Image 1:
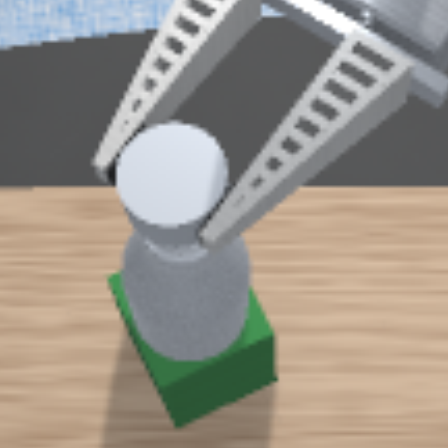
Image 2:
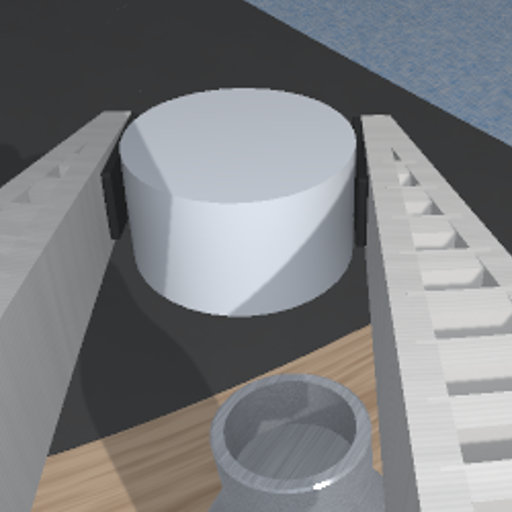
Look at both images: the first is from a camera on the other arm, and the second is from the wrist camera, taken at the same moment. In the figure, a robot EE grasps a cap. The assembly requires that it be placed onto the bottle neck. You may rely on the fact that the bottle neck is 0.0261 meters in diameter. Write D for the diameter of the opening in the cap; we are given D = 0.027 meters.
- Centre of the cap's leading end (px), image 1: (177, 198)
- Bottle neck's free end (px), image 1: (181, 223)
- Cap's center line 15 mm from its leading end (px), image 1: (172, 176)
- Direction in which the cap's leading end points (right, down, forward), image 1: [0.00, 0.34, 0.94]
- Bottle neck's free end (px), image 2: (289, 427)
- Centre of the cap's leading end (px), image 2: (243, 245)
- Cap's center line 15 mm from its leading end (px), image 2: (238, 152)
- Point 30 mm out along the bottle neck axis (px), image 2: (270, 297)
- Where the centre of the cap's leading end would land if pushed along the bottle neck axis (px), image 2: (270, 410)
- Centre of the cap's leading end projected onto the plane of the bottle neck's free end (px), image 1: (181, 239)
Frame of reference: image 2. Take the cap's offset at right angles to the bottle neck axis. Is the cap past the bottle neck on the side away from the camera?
Yes
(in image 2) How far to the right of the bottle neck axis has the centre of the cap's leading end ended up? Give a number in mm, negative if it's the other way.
-2.6
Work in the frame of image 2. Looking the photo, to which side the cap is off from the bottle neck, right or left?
Left
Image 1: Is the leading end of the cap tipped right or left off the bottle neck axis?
Right
